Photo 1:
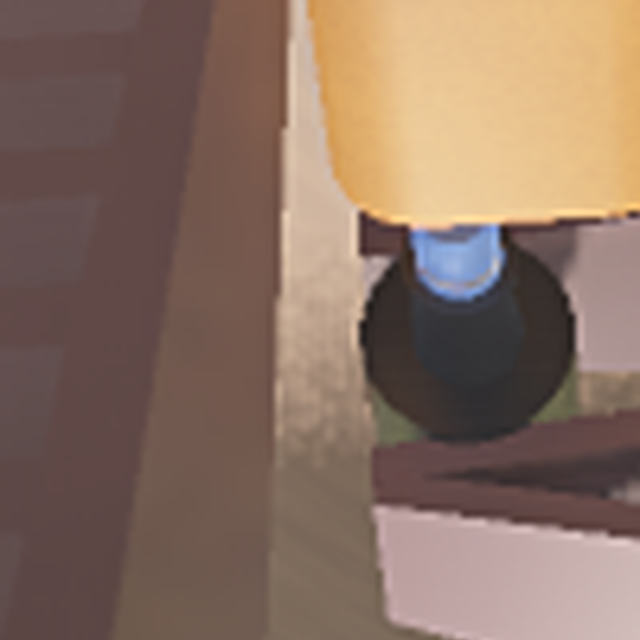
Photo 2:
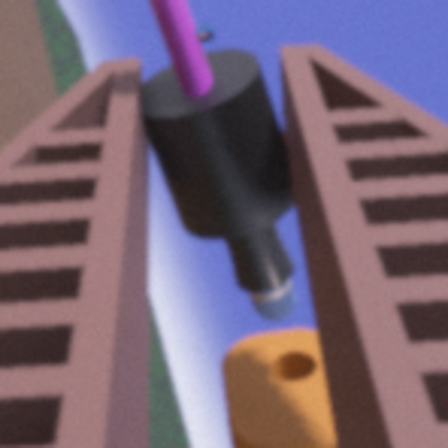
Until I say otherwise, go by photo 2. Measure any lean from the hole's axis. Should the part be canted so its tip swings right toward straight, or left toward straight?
Left
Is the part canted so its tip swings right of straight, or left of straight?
Right
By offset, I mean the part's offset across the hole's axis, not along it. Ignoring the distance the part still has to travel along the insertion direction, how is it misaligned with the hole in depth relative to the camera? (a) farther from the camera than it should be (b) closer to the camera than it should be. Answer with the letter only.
a
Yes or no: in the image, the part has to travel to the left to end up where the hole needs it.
No
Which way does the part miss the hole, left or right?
left
